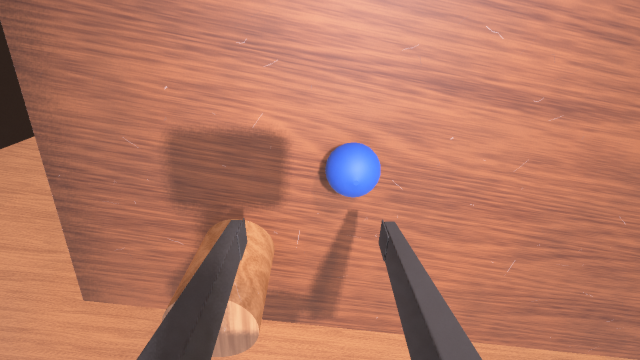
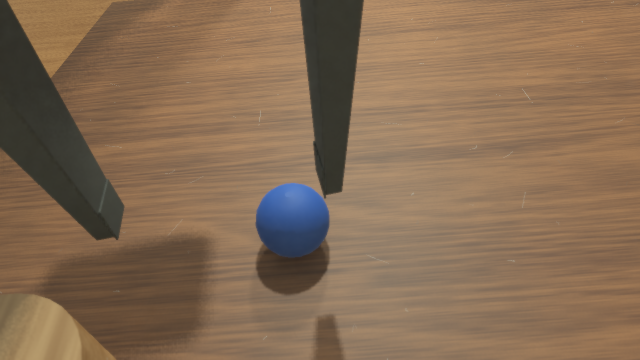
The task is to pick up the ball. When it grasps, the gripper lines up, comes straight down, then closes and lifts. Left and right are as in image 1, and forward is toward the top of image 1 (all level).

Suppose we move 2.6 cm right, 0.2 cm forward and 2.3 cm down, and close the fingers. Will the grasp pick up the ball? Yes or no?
No
